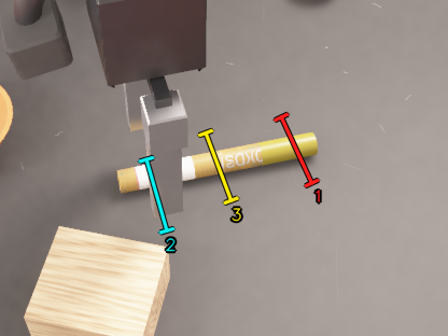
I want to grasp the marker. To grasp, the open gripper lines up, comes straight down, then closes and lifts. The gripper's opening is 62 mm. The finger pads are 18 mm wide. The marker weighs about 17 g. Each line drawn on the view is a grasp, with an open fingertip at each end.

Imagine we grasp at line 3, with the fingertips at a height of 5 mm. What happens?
It's held firmly, and lifts cleanly.
